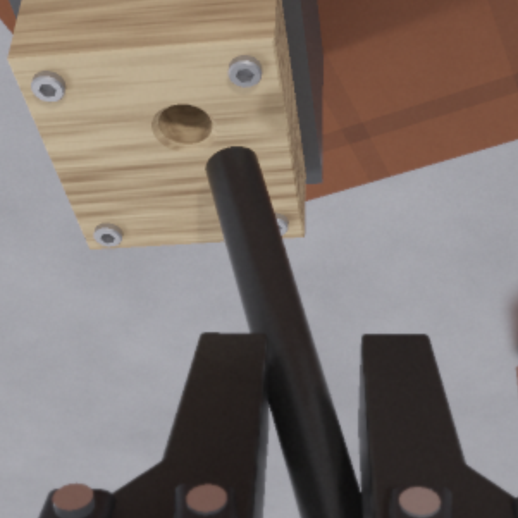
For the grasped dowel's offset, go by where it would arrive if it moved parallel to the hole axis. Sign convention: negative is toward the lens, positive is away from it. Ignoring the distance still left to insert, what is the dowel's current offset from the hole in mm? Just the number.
-1
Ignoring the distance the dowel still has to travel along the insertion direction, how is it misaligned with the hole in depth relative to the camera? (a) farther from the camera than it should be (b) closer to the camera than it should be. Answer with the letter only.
b
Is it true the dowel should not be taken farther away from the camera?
No
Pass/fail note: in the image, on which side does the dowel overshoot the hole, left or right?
Right
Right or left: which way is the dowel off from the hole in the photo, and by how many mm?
Right, 9 mm
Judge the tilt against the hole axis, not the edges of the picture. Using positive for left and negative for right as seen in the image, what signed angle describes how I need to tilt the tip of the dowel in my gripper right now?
-16°
